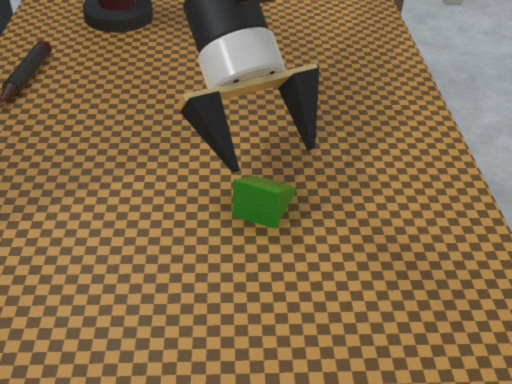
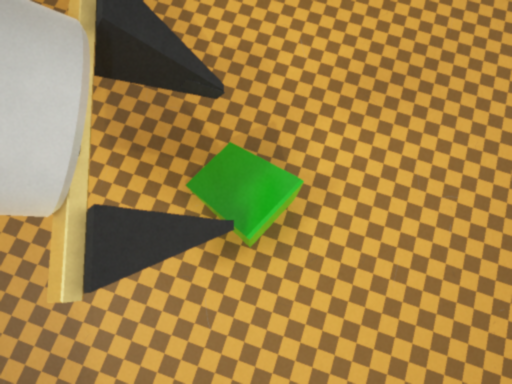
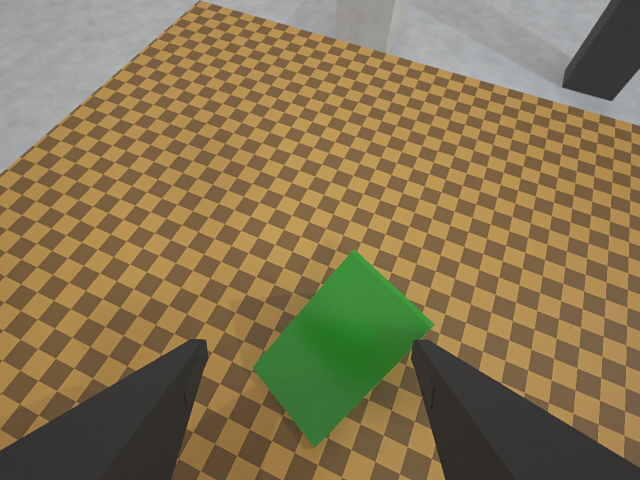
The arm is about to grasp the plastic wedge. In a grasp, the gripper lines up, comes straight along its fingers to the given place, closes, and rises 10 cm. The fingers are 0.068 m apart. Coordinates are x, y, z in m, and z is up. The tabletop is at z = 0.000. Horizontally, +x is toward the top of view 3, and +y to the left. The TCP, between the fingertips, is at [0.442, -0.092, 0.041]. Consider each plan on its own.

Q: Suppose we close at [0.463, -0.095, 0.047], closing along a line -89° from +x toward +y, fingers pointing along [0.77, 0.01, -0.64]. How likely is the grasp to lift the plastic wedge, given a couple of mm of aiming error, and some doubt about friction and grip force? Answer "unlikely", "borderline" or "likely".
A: unlikely

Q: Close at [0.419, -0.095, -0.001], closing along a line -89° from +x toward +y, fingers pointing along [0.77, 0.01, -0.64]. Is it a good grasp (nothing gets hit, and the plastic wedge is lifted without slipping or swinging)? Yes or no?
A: No
